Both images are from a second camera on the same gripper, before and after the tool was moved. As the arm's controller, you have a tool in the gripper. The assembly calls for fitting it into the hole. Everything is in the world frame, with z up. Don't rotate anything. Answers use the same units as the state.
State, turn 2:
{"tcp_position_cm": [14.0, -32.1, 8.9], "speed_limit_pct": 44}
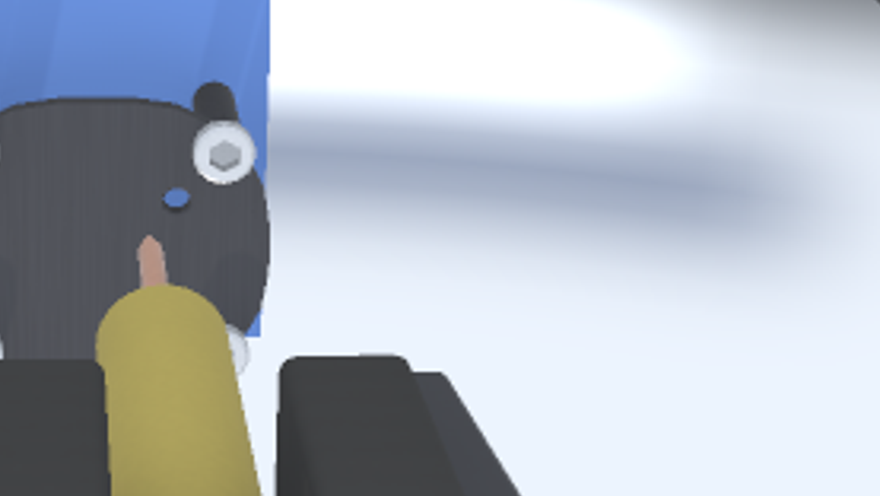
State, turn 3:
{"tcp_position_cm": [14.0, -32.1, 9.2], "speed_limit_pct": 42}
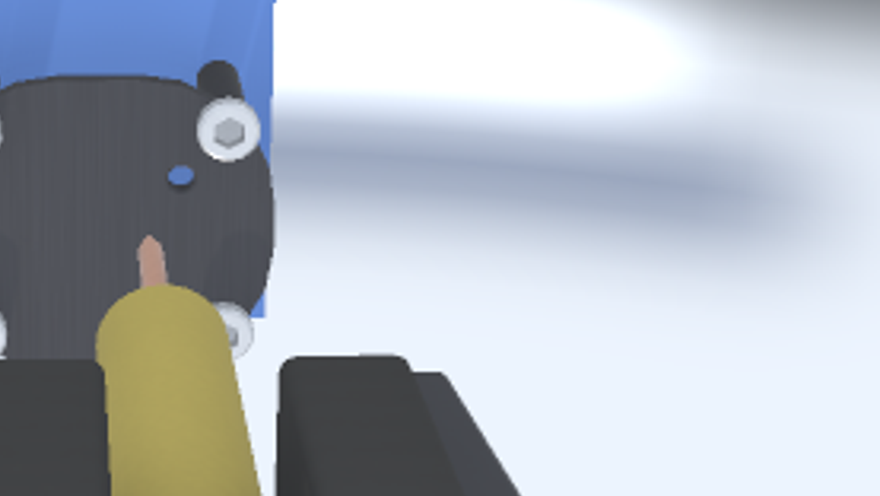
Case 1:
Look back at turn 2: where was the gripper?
[14.0, -32.1, 8.9]
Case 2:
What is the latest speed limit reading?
42%
